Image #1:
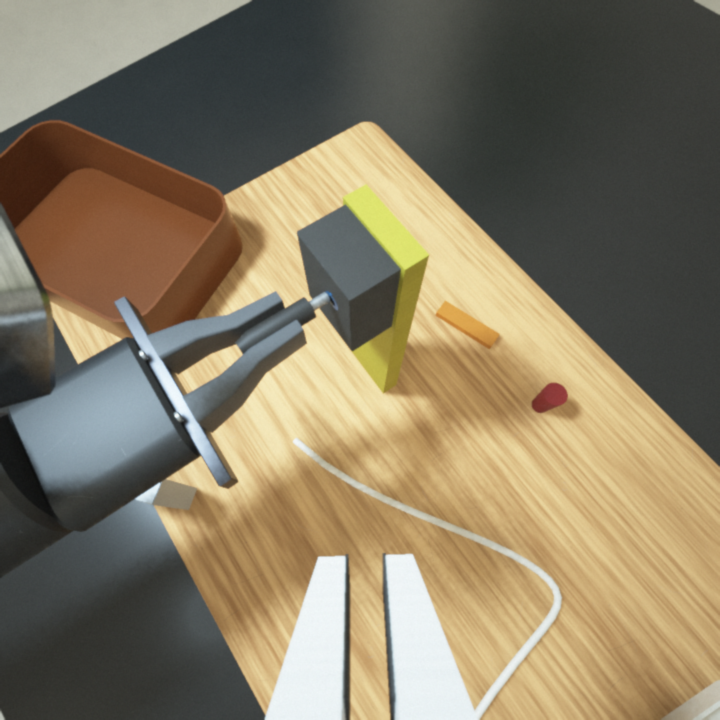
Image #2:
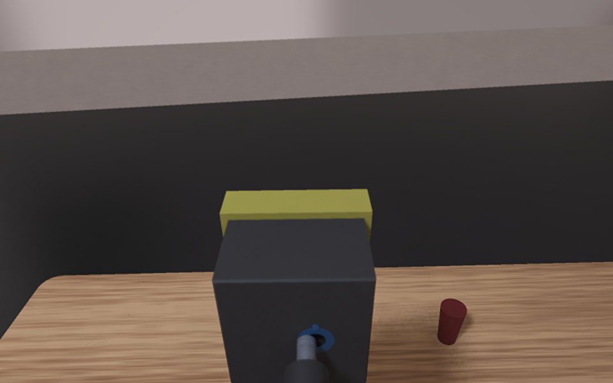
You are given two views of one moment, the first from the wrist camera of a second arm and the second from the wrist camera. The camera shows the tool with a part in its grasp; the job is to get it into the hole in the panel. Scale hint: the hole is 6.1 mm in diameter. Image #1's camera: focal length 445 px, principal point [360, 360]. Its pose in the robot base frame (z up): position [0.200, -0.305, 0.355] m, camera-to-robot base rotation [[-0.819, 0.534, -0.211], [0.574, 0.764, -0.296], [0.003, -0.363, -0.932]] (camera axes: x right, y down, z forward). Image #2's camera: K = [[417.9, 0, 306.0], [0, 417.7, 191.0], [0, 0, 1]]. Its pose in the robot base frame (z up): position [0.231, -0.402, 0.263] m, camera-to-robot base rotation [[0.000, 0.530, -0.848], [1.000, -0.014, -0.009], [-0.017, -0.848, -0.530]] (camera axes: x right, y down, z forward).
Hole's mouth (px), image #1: [331, 300]
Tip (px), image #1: [328, 296]
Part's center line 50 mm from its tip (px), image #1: [240, 349]
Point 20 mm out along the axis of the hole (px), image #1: [297, 321]
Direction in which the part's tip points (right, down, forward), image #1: [0.82, -0.53, 0.21]
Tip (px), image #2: [306, 339]
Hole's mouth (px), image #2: [315, 340]
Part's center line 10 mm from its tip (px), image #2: [306, 369]
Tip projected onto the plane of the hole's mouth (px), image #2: [306, 338]
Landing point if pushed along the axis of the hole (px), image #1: [328, 295]
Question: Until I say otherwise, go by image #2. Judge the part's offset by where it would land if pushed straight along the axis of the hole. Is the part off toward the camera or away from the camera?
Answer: toward the camera
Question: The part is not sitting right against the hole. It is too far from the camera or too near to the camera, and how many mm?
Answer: Too near to the camera, by 0.8 mm.
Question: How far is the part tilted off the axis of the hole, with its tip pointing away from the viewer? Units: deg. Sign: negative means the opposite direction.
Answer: 0.0
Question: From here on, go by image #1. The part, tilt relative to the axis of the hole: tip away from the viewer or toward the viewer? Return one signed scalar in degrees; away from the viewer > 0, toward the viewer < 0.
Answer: 0.0
